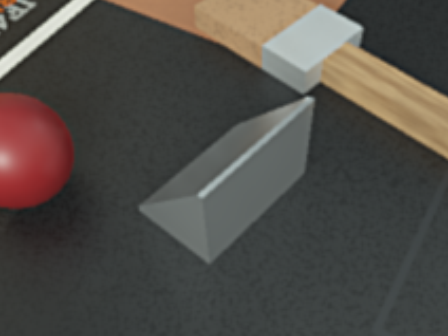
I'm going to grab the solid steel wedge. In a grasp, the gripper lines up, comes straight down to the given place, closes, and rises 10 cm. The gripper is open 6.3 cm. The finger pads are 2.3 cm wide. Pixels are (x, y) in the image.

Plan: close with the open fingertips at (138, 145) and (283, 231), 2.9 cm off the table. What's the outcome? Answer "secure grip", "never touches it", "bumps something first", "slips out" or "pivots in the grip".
pivots in the grip
